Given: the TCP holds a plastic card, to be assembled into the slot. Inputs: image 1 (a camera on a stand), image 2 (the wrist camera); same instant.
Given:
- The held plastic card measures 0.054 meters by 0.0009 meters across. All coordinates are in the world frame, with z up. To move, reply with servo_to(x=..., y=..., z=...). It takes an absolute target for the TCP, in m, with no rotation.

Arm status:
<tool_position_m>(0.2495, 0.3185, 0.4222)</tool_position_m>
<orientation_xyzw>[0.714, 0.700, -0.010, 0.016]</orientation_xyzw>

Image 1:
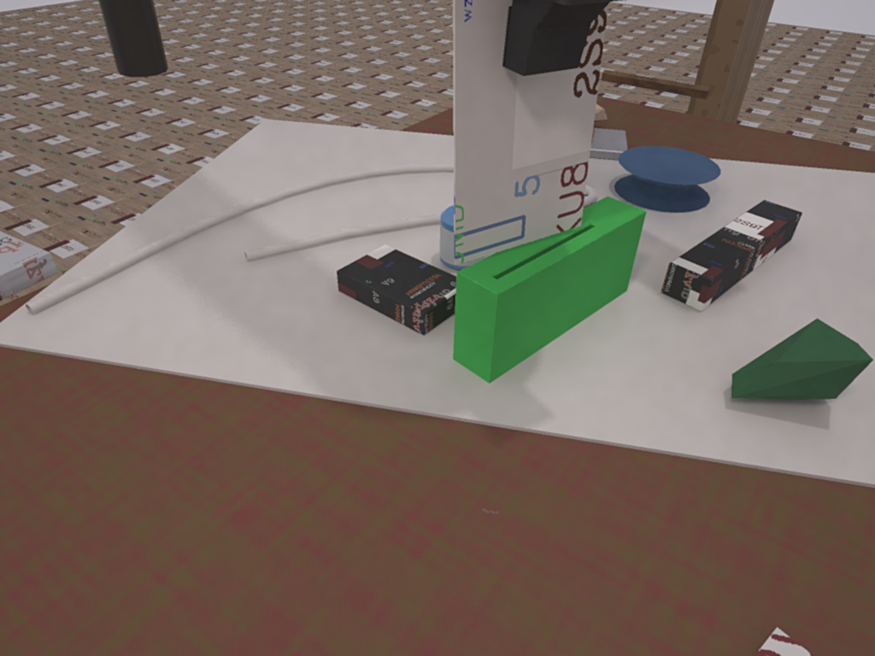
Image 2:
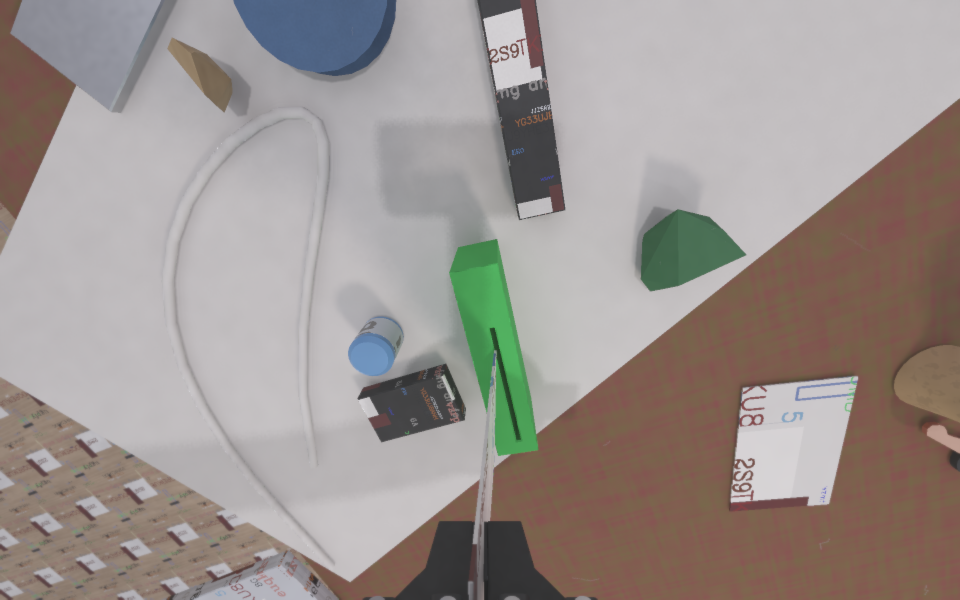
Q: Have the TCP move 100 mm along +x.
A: servo_to(x=0.3495, y=0.3185, z=0.4222)

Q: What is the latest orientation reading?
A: [0.714, 0.700, -0.010, 0.016]

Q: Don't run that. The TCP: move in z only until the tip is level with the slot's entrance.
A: servo_to(x=0.2495, y=0.3185, z=0.4206)
